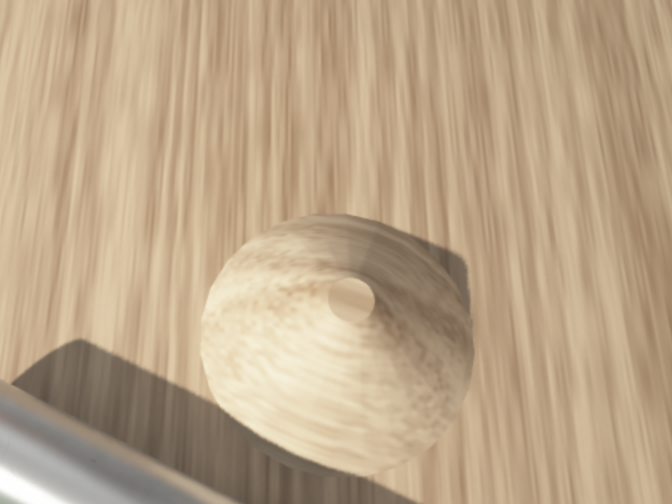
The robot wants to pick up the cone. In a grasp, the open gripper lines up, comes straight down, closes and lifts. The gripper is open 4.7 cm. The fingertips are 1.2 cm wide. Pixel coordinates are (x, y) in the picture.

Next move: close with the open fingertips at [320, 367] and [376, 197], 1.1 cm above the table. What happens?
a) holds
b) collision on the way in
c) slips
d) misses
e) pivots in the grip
b
